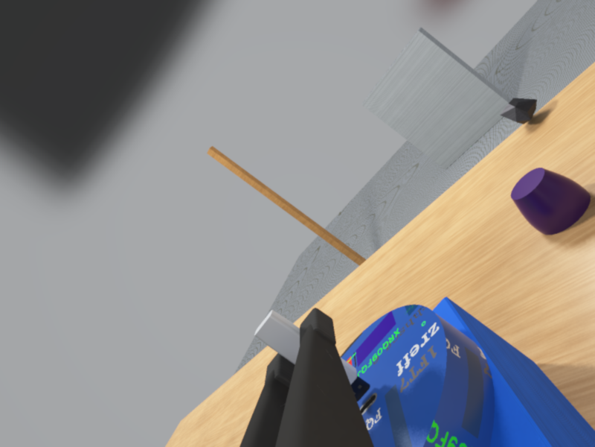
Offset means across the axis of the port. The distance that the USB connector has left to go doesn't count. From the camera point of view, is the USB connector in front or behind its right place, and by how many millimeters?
Behind, 4 mm
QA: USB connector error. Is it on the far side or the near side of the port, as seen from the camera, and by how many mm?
Far side, 4 mm
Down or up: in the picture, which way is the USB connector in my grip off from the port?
up
